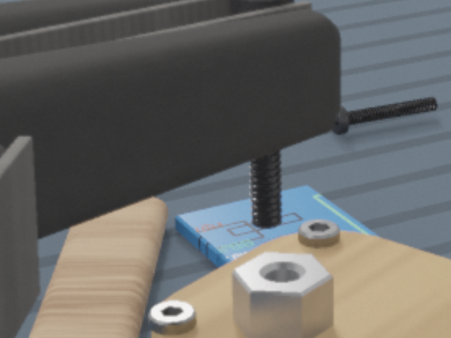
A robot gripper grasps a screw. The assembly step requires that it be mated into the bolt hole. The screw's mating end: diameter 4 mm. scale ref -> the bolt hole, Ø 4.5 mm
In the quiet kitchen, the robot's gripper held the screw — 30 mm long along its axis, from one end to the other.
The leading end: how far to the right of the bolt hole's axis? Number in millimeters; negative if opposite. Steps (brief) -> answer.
Leading end at (266, 223), bolt hole at (282, 271)
Gap along the axis ≈ 7.5 mm
Pushed straight in, it lands at (267, 277)
Its miss has a component of 14.7 px to the left
Scale that way ≈ 7.98 px/mm
Offset = 14.7 / 7.98 = 1.8 mm
=> -1.8
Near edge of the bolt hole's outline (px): (282, 279)
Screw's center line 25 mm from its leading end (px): (262, 30)
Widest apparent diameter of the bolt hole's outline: 36 px
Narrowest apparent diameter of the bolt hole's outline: 16 px
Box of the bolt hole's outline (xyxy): [264, 263, 300, 279]
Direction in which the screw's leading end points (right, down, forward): [0.00, 0.93, 0.36]
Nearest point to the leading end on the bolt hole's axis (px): (281, 218)
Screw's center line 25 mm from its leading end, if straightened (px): (262, 30)
